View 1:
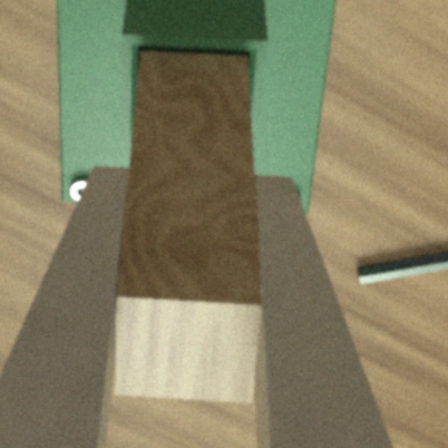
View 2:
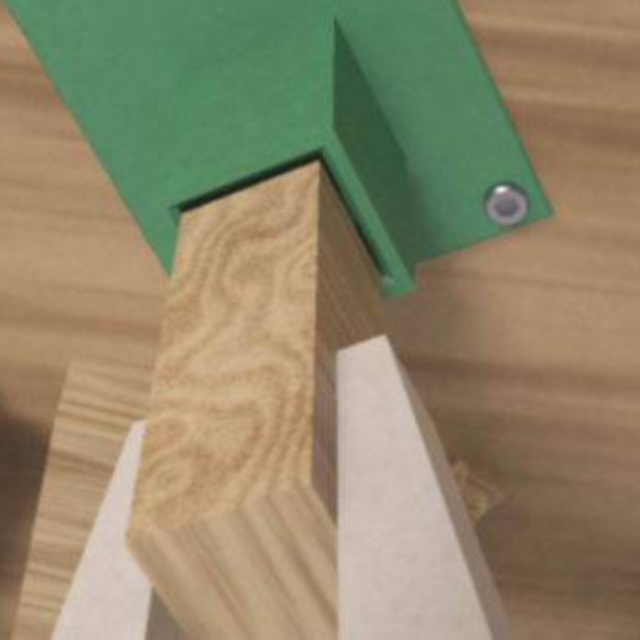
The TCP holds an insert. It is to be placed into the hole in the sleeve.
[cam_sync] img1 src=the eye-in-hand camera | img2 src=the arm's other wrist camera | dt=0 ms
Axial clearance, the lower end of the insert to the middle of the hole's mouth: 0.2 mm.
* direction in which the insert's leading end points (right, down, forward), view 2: [0.09, -0.48, 0.87]
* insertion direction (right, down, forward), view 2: [0.09, -0.48, 0.88]
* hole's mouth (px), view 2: (282, 245)
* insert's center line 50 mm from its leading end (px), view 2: (264, 528)
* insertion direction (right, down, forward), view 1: [0.07, -0.51, 0.86]

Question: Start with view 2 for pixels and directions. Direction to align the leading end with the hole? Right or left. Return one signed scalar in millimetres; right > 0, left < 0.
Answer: 0.0
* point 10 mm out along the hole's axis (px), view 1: (190, 131)
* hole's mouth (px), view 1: (191, 97)
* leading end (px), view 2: (282, 246)

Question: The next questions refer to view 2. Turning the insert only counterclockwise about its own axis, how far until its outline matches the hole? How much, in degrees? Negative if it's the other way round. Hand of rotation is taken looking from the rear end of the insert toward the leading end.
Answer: 0
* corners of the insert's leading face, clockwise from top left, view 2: (182, 214), (319, 160), (381, 278), (247, 327)
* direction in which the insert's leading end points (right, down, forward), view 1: [0.07, -0.51, 0.86]
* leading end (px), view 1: (191, 97)
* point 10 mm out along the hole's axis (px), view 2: (279, 290)
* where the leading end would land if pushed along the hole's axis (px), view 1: (191, 96)
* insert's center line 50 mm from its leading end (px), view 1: (187, 308)
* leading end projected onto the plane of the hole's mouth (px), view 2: (282, 246)
